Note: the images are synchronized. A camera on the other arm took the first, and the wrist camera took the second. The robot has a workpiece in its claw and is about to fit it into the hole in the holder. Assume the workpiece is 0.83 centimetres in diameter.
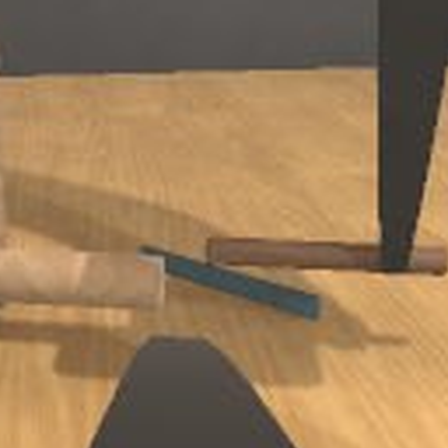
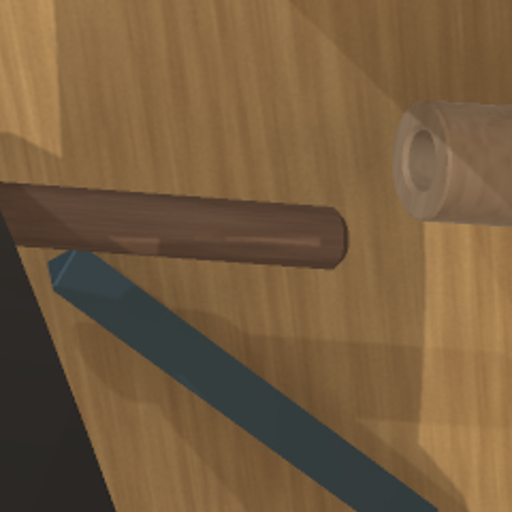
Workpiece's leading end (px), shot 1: [206, 250]
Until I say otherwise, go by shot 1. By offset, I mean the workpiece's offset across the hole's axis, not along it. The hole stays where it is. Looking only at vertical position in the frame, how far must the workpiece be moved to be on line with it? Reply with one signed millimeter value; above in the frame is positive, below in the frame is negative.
-11 mm
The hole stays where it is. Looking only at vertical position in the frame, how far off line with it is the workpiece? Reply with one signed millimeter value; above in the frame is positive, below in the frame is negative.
+11 mm
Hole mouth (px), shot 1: [160, 283]
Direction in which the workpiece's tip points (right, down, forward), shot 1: [-0.98, -0.07, 0.20]
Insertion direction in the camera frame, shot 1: [-0.98, -0.06, 0.19]
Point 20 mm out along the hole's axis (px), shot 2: [275, 151]
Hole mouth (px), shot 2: [418, 160]
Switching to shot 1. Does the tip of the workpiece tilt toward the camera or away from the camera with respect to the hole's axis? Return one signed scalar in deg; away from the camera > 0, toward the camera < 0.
+1
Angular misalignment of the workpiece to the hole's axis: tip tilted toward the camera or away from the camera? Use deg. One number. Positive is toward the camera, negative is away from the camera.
-1
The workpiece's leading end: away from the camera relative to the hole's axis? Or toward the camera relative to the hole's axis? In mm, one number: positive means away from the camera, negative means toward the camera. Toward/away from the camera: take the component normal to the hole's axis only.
+5
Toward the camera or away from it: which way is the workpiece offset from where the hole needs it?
Away
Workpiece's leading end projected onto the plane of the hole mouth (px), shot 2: [432, 244]
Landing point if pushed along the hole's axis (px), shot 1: [165, 248]
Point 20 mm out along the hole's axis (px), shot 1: [227, 286]
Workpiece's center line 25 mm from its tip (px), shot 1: [290, 254]
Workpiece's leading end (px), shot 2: [339, 238]
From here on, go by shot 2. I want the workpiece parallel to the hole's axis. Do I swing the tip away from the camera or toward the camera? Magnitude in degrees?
0°
